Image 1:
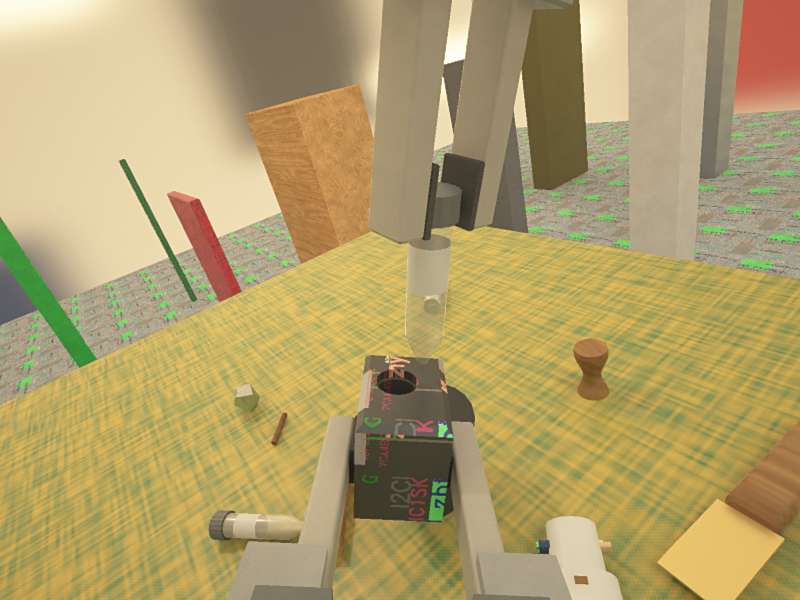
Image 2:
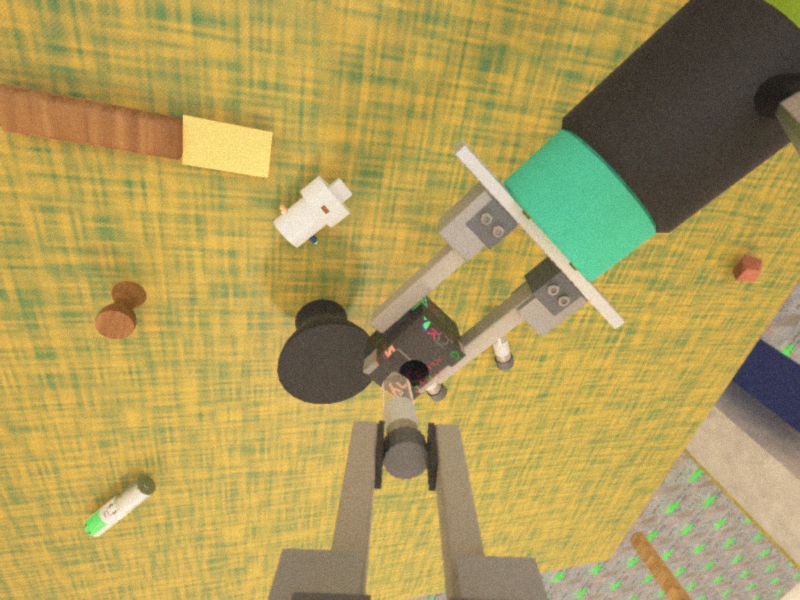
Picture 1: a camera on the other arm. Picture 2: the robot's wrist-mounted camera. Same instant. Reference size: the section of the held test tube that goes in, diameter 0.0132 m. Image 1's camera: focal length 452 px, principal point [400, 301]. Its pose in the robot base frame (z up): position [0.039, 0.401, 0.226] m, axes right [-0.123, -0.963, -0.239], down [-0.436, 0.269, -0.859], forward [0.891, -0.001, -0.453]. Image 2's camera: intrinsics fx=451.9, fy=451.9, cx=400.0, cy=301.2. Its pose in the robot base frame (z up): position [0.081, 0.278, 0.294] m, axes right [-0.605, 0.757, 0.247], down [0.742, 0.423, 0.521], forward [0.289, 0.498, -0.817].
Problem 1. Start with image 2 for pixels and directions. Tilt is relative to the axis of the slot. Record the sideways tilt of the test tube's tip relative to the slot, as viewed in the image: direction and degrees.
Left, 4°
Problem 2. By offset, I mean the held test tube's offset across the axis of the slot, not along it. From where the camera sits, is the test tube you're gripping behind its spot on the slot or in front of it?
In front
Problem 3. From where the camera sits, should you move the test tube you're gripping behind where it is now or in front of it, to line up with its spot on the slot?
Behind
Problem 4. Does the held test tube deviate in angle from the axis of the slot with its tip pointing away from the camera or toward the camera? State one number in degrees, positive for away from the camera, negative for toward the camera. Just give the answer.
1
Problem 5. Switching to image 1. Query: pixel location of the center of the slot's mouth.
[396, 381]
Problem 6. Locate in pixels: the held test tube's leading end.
[422, 361]
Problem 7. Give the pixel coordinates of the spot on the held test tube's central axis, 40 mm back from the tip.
[428, 258]
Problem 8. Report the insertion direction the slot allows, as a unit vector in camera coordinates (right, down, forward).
[-0.06, 0.90, 0.43]
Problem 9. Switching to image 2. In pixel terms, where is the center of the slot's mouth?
[414, 373]
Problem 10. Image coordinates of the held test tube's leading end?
[394, 374]
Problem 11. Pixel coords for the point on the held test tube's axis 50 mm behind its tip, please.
[403, 440]
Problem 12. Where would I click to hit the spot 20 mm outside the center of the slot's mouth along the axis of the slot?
[415, 396]
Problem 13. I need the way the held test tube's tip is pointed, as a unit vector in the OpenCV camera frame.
[-0.08, -0.35, 0.93]
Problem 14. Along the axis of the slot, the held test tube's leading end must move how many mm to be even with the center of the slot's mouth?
5.5 mm
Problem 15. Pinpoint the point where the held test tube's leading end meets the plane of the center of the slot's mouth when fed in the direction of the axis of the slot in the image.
[394, 368]
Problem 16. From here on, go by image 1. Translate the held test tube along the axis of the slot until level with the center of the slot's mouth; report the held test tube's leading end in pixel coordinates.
[421, 374]
